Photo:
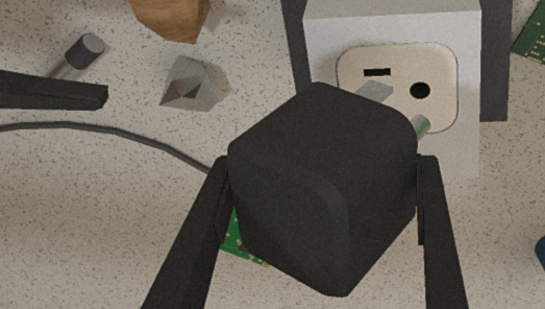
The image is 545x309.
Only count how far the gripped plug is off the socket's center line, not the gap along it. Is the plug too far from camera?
No

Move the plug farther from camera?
Yes

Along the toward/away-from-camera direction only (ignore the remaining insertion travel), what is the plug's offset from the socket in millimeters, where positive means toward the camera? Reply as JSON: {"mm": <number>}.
{"mm": 6.9}

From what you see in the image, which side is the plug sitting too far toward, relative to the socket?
The right

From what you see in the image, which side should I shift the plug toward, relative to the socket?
The left

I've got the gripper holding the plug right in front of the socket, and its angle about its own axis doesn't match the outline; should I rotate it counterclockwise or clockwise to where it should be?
Rotate it 2.9° counterclockwise.

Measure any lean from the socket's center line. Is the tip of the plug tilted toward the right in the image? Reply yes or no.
yes

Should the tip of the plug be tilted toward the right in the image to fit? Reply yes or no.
no
